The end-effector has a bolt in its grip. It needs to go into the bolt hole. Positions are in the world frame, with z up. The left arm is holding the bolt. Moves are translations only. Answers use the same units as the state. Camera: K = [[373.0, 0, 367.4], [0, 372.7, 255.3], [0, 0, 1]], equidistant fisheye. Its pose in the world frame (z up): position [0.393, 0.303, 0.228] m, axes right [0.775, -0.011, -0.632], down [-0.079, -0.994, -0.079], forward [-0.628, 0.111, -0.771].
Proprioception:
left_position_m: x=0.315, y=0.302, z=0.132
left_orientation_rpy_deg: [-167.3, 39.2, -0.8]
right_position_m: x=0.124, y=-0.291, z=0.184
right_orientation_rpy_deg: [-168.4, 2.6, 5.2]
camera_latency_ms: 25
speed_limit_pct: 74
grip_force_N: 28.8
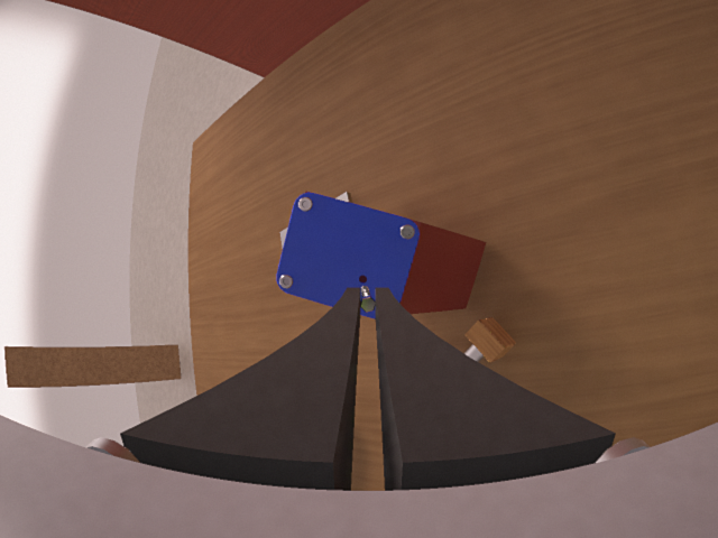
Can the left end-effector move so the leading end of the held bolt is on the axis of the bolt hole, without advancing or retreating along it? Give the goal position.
x=0.313, y=0.303, z=0.133

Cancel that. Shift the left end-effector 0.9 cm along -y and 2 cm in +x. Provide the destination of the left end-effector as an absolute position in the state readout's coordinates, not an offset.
x=0.335, y=0.293, z=0.132
